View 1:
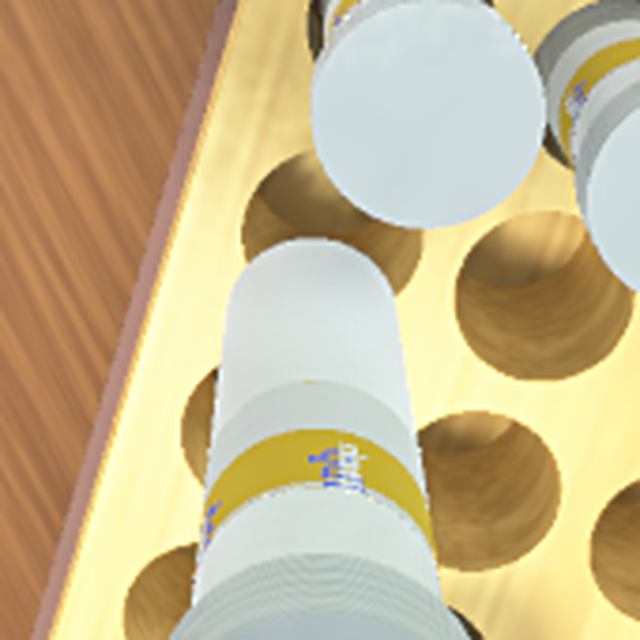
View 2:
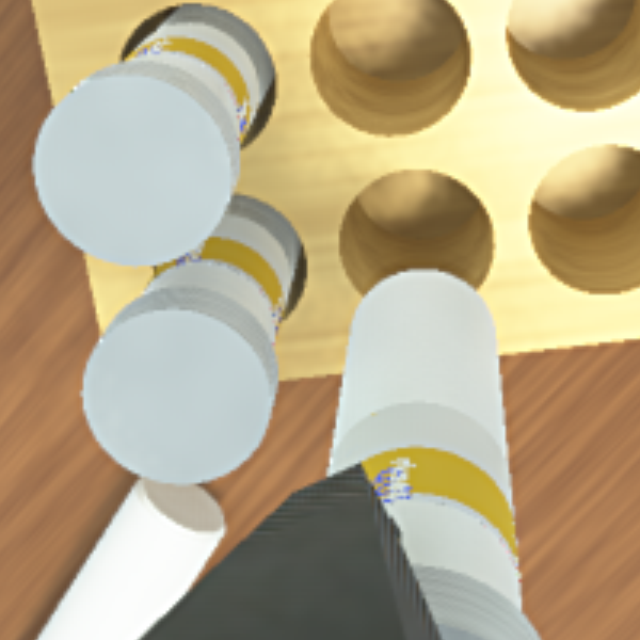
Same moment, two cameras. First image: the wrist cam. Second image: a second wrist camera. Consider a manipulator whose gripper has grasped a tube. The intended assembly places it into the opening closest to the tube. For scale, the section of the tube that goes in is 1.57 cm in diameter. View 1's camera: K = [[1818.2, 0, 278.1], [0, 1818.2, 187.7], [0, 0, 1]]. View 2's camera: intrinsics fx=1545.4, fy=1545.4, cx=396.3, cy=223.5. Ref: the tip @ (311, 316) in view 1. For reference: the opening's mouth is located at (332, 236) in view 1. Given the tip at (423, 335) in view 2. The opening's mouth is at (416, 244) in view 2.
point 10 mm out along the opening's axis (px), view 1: (334, 265)
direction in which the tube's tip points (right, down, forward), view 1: [0.01, -0.27, 0.96]
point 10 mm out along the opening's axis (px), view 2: (415, 270)
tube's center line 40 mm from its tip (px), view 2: (417, 511)
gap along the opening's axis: 25.1 mm
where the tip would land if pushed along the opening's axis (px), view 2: (425, 261)
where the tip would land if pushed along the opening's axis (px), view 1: (309, 236)
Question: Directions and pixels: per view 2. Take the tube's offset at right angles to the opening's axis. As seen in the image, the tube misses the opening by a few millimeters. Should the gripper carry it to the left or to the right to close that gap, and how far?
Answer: To the left, 1.1 mm
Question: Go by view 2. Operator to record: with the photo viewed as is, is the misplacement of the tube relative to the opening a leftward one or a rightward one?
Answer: Rightward
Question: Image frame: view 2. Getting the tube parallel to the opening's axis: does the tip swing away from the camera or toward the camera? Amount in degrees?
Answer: 0.0 degrees
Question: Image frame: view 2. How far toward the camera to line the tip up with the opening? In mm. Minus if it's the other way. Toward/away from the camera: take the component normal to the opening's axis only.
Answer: 2.2
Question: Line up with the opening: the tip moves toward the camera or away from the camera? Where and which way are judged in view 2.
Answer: toward
